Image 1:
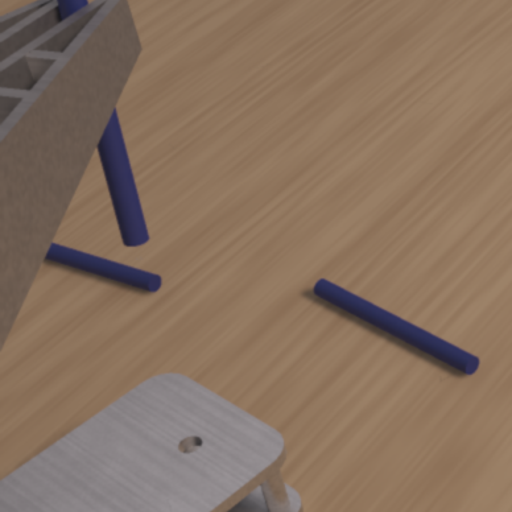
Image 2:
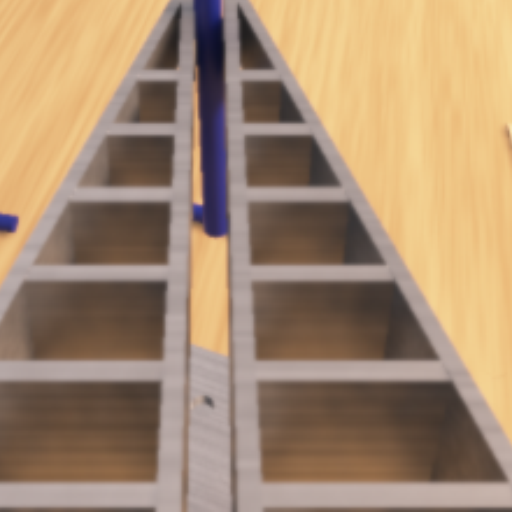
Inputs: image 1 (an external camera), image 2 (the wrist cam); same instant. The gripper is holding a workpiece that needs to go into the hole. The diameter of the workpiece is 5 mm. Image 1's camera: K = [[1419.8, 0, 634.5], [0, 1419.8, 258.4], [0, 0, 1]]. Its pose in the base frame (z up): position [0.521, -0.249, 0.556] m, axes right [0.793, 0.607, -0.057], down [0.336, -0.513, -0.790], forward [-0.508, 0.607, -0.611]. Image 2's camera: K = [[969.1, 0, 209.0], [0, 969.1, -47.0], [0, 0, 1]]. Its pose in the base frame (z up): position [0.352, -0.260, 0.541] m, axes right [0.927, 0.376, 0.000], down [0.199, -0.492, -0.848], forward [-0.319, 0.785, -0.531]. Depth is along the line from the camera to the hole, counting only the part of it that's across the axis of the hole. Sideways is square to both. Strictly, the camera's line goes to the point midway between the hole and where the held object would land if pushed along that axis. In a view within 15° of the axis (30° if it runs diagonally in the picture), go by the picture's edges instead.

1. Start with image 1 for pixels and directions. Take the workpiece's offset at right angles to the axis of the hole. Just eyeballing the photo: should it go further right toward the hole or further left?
It should go further left.
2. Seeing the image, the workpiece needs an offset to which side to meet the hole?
The left
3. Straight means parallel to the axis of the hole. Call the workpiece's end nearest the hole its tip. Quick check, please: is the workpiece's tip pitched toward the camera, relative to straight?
Yes
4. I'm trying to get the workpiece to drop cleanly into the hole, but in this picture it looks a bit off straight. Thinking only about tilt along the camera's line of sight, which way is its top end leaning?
Away from the camera
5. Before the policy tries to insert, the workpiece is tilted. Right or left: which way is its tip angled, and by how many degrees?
Left, 3 degrees
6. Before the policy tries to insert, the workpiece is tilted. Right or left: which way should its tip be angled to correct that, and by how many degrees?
Right, 3 degrees
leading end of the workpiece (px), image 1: [136, 240]
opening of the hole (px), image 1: [190, 444]
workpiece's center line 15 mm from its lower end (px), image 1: [117, 171]
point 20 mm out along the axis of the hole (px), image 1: [166, 376]
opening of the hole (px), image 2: [202, 406]
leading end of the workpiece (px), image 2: [216, 229]
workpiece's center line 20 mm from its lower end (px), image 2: [212, 143]
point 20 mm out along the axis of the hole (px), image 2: [202, 349]
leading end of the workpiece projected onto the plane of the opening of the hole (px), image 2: [215, 400]
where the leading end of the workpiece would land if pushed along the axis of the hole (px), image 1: [204, 441]
